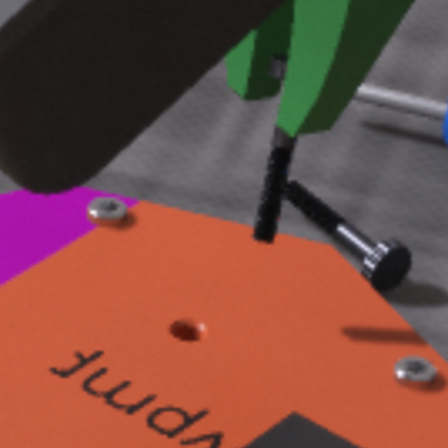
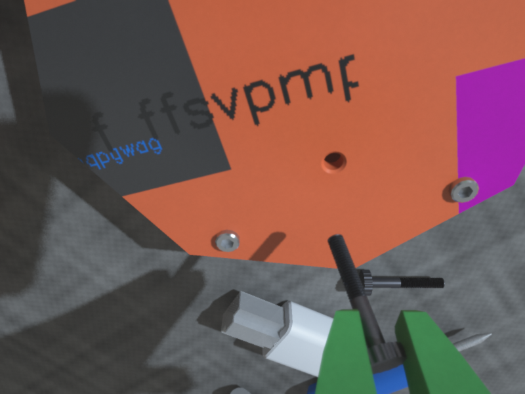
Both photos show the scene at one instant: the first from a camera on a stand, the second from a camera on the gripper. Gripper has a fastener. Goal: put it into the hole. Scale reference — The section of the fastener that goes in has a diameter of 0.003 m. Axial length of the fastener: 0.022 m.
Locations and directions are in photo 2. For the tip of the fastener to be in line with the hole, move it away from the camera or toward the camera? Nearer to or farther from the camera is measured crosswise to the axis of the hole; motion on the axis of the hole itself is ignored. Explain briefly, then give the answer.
Photo 2: tip at (335, 238), hole at (333, 162)
Photo 1: tip at (262, 240), hole at (188, 330)
Let g be the gap along the axis, d the offset away from photo 2's camera, and s the offset to the right in photo 2
s ≈ -3.1 mm
In photo 2 it looks 13.0 mm out along the axis: 0.5 g + 0.87 d + 0.04 s = 13.0
In photo 1 it looks 11.9 mm out along the axis: 0.82 g + 0.48 d + 0.32 s = 11.9
Solving: g = 10.4 mm, d = 9.1 mm
So: toward
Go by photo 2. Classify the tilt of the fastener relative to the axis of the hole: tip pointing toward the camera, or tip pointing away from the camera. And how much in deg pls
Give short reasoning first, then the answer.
If it were straight, the fastener would be seen about 40° from end-on
It's seen about 61° from end-on
Its rear end leans 61 - 40 = 21° away from the camera, so its tip points toward the camera
So: 21° toward
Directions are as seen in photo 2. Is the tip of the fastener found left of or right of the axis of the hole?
left
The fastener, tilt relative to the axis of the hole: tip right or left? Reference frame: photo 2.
left
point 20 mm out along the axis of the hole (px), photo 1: (204, 193)
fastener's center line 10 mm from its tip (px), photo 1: (279, 161)
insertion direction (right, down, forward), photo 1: [-0.06, 0.84, 0.55]
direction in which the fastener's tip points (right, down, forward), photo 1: [-0.19, 0.96, 0.22]
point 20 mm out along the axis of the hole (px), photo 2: (352, 228)
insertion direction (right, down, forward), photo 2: [0.01, -0.55, 0.84]
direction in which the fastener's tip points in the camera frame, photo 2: [-0.20, -0.76, 0.62]
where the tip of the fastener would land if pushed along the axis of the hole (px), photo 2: (327, 205)
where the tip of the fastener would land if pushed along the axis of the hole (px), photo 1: (253, 310)
